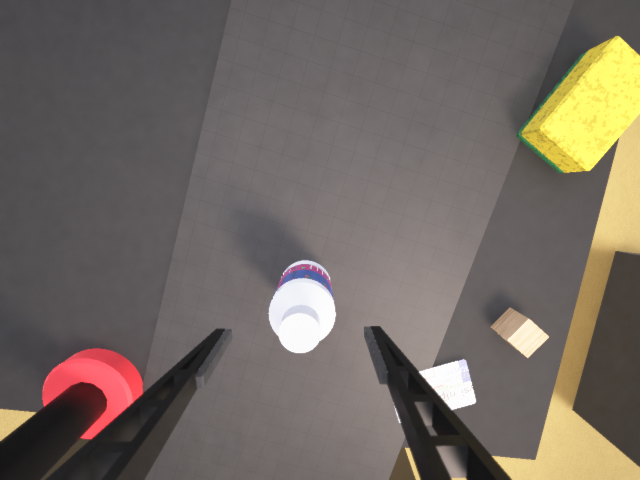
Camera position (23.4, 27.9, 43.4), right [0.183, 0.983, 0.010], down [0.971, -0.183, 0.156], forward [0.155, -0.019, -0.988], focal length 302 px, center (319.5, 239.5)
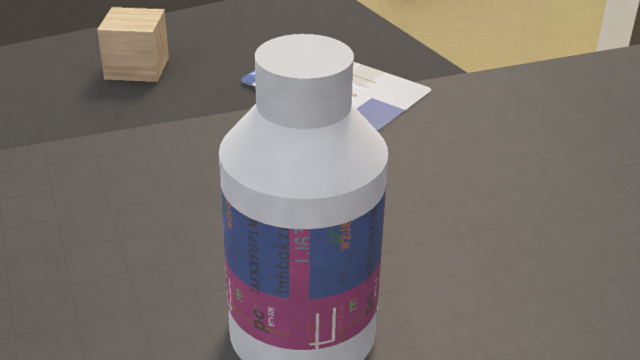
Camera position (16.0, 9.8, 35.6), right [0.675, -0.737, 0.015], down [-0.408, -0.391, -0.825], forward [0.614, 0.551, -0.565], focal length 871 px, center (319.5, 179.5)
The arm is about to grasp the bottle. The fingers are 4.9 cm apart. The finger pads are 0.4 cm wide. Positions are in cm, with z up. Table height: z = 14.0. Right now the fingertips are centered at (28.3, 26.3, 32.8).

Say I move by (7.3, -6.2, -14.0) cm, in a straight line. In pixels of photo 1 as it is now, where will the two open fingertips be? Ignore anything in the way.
(227, 349) and (283, 348)

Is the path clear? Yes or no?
No

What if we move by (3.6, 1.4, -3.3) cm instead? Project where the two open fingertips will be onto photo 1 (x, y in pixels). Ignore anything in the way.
(295, 363) and (393, 362)

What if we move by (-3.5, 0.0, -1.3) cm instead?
(221, 236) and (344, 235)
